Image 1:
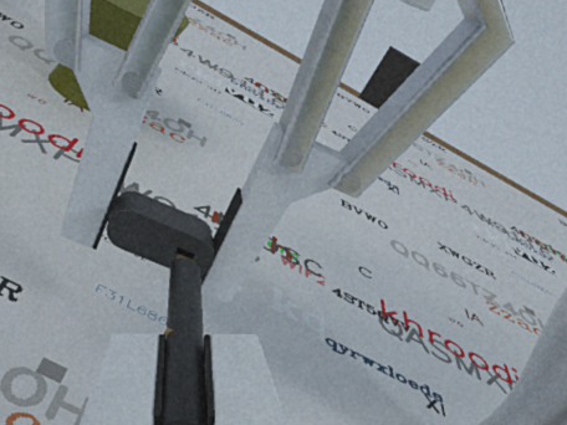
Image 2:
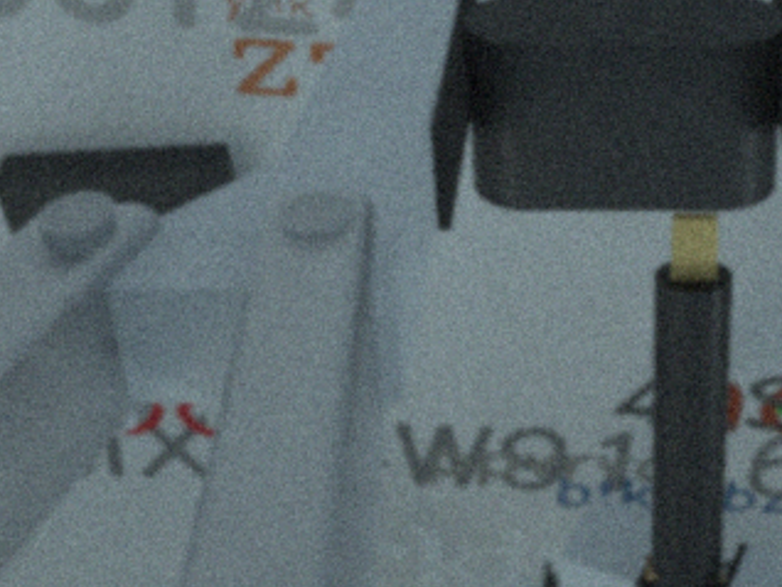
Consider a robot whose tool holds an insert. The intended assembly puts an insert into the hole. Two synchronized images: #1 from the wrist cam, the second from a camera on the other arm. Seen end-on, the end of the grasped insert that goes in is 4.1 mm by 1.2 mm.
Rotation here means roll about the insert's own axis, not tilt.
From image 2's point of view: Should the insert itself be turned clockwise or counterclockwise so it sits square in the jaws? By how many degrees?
23° clockwise
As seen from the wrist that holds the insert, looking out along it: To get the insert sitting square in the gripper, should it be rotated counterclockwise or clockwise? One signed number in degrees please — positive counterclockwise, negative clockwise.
23
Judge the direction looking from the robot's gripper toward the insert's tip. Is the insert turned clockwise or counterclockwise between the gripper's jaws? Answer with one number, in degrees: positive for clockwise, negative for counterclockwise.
23
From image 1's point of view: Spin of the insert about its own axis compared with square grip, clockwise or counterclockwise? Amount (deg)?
23° clockwise
